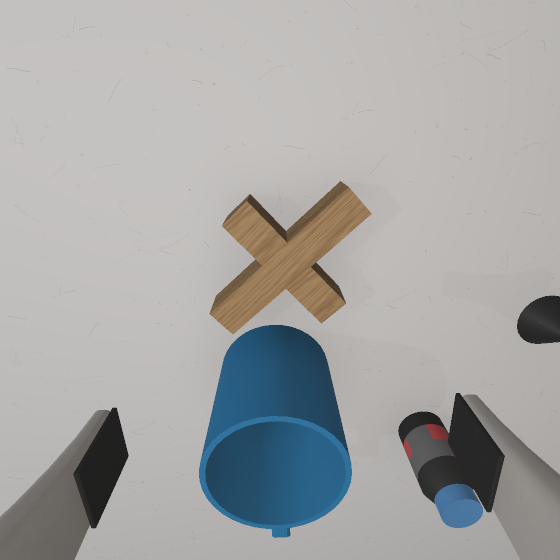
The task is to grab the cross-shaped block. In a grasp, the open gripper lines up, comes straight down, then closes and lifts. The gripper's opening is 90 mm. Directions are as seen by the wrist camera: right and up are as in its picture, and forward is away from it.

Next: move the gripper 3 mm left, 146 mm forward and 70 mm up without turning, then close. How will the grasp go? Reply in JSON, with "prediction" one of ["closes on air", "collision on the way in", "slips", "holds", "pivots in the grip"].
{"prediction": "collision on the way in"}

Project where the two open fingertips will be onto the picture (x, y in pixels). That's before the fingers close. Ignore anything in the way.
(210, 238) and (344, 232)

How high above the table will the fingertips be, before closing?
9 mm
